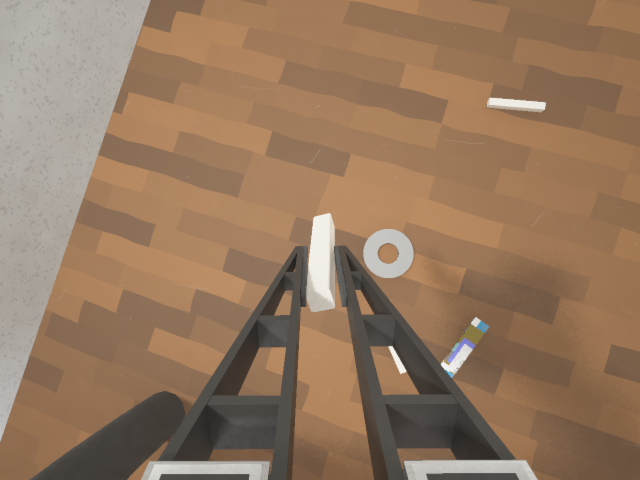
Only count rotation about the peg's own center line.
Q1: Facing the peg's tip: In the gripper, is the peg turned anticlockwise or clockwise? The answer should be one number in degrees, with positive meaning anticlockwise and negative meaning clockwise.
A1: -16
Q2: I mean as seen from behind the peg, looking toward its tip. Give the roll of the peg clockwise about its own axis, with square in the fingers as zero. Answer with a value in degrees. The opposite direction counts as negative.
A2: -16
